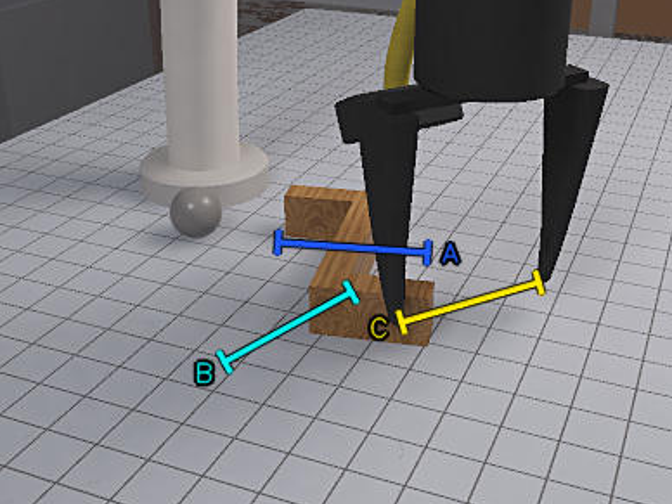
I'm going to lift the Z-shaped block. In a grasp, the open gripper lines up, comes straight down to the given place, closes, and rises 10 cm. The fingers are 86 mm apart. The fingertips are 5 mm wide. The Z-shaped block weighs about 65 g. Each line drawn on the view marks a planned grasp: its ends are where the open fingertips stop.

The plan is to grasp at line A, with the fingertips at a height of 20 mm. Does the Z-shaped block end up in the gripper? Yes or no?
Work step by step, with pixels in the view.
Open fingertips: (278, 242) and (427, 252)
Way in: clear.
The fingers overlap it by 8 mm from their tips.
Width at the pads: 17 mm
Once gripped, the pads press on it head-on.
Weight: about 65 g
Center of mass: (352, 256), 1 mm horizontally from the middle of where it's gripped
The pads can hold that.
Answer: Yes
